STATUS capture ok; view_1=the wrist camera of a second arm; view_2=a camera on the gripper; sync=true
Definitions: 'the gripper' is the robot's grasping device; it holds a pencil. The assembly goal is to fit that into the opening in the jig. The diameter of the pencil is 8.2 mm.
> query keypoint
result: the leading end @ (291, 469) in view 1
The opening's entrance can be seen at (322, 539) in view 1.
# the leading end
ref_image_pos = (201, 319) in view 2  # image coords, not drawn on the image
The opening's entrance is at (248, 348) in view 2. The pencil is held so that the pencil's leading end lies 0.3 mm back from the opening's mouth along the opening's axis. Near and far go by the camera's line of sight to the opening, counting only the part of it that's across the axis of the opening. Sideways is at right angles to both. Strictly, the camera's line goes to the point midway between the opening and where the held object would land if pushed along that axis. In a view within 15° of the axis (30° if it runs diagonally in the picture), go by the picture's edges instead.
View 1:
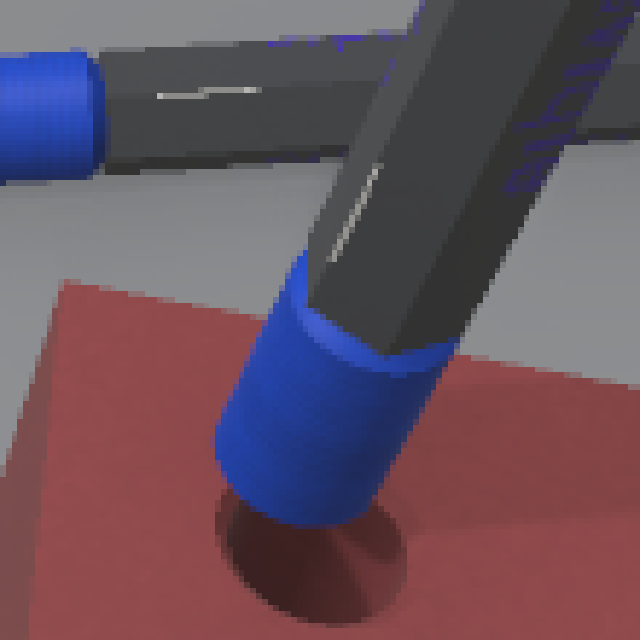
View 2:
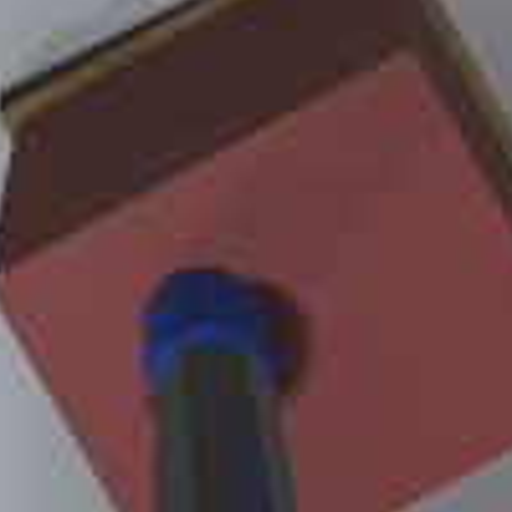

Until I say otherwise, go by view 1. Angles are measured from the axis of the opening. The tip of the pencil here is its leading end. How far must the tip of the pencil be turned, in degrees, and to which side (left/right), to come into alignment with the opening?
3 degrees, right
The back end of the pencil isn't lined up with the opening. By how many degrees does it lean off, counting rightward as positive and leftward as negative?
+3°
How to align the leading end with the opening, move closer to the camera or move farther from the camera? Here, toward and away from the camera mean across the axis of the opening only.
Closer
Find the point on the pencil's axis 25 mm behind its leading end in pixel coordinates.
(470, 119)
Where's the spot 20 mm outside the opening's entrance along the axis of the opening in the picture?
(440, 265)
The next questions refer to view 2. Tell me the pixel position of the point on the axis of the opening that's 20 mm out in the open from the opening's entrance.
(253, 478)
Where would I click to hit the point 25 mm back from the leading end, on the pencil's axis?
(221, 468)
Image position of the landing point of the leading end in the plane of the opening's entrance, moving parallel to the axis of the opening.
(201, 317)
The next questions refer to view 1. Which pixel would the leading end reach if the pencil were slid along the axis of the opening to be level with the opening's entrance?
(289, 473)
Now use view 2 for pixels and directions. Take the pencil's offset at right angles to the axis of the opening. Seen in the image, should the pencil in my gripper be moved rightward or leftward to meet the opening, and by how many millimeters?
Rightward, 3 mm
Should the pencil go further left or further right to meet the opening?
right
